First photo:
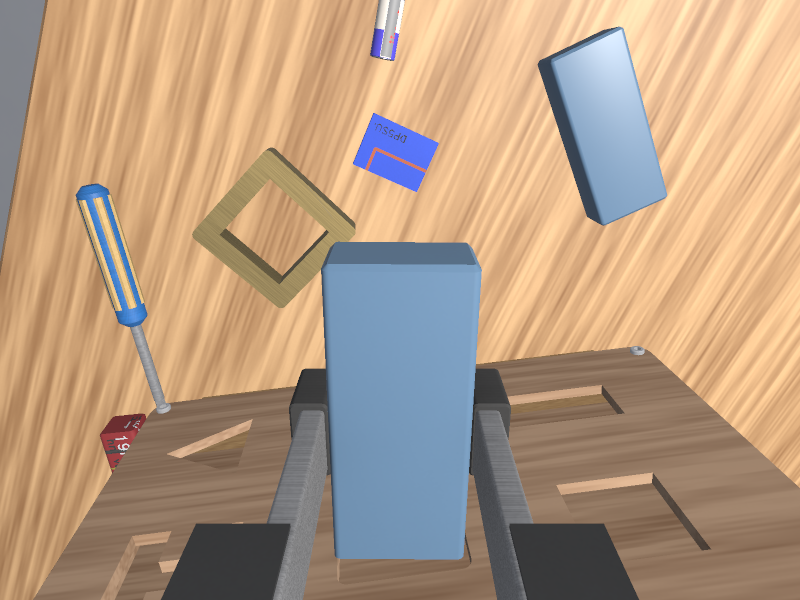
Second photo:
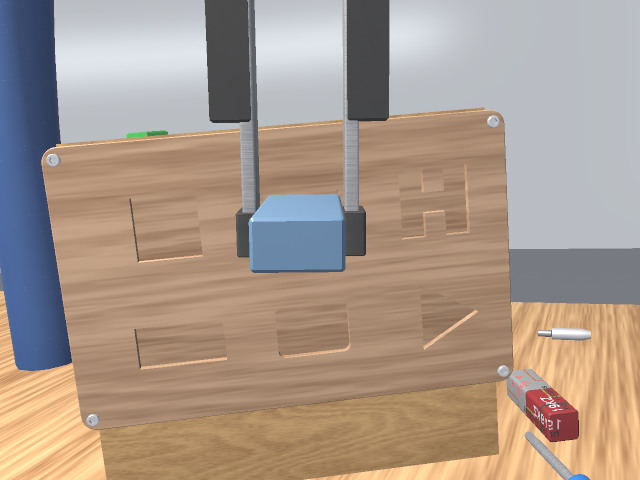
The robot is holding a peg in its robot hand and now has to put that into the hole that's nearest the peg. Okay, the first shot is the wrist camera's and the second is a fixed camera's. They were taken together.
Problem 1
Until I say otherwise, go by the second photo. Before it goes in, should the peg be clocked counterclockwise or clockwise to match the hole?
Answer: counterclockwise
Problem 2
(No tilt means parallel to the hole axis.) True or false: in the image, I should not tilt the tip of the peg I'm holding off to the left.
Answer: False
